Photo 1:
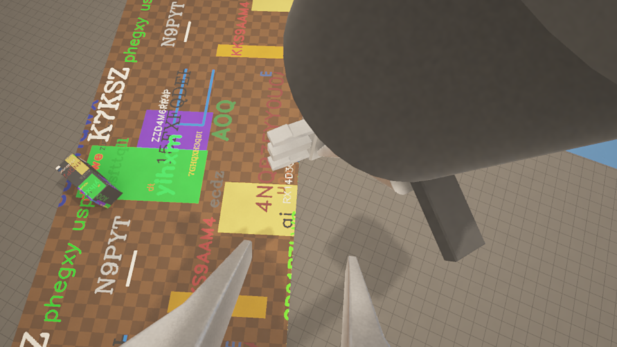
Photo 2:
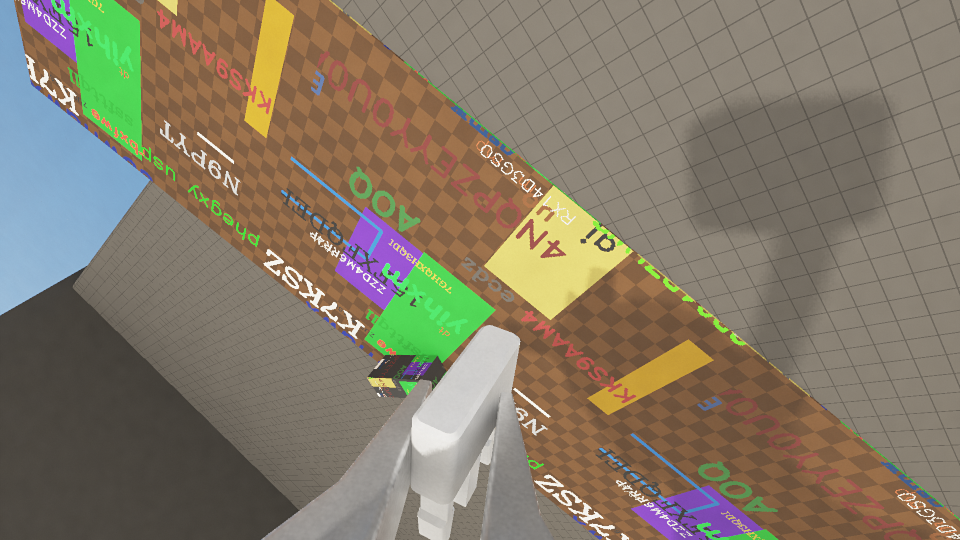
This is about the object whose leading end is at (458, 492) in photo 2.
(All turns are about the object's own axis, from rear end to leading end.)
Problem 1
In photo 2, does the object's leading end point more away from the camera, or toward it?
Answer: away
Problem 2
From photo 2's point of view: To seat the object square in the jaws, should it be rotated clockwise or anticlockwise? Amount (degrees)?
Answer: anticlockwise, 17°
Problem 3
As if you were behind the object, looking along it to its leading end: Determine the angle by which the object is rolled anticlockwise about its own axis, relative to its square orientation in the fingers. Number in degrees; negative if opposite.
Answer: -17
